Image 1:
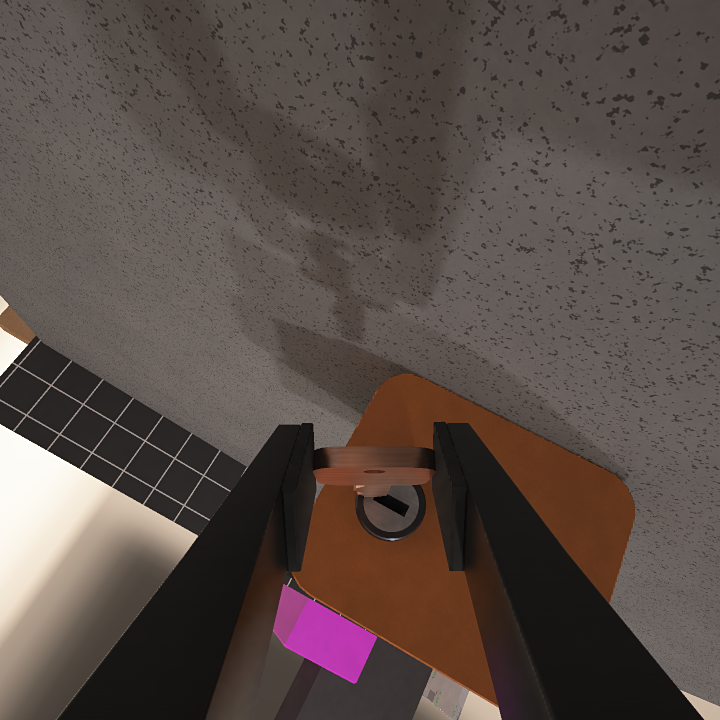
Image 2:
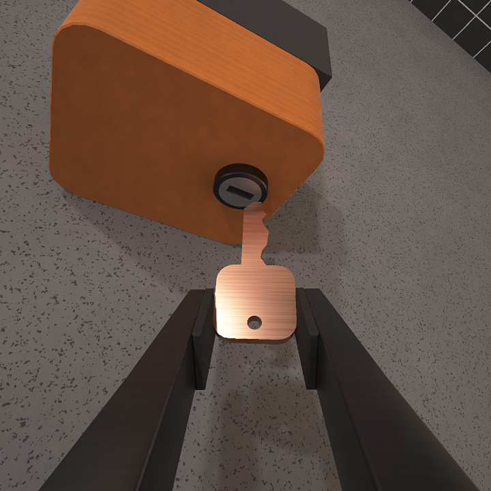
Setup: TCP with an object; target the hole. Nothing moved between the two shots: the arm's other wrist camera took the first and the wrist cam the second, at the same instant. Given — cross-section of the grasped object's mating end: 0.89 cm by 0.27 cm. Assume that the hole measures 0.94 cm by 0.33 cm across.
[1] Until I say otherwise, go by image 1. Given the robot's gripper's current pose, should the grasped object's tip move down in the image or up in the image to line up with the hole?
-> down
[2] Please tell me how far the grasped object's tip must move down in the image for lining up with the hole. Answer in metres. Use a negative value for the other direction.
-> 0.0025
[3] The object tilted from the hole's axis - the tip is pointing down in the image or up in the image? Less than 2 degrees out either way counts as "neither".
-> neither
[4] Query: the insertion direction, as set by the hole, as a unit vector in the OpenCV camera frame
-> [-0.04, 0.39, 0.92]
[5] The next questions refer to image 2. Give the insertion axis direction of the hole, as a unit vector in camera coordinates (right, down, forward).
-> [0.07, -0.83, 0.55]
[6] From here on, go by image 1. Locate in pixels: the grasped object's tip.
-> (368, 491)
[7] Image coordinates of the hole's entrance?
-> (391, 502)
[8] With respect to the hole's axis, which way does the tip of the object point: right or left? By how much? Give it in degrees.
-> right, 1.9 degrees
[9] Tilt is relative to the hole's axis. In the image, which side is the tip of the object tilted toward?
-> Right
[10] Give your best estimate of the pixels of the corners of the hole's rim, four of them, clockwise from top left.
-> (378, 488), (409, 506), (404, 517), (372, 499)
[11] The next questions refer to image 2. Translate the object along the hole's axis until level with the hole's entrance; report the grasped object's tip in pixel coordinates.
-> (257, 198)
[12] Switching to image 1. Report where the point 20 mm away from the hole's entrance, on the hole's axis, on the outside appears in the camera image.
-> (399, 491)
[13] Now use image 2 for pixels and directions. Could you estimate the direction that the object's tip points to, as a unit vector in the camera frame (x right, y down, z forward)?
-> [0.04, -0.82, 0.57]
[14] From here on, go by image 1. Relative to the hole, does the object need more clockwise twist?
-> Yes.
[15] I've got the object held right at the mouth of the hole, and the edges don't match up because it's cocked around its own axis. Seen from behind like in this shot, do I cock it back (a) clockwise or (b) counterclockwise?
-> a
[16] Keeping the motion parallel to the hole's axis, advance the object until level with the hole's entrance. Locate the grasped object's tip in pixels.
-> (368, 493)
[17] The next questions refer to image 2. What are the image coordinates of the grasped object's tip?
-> (257, 204)
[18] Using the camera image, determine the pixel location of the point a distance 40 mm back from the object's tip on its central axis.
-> (254, 312)
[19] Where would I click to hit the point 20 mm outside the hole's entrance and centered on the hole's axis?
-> (235, 240)
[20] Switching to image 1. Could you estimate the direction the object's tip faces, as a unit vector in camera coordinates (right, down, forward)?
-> [-0.01, 0.37, 0.93]
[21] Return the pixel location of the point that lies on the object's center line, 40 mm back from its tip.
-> (373, 465)
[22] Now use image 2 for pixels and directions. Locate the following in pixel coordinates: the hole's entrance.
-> (240, 192)
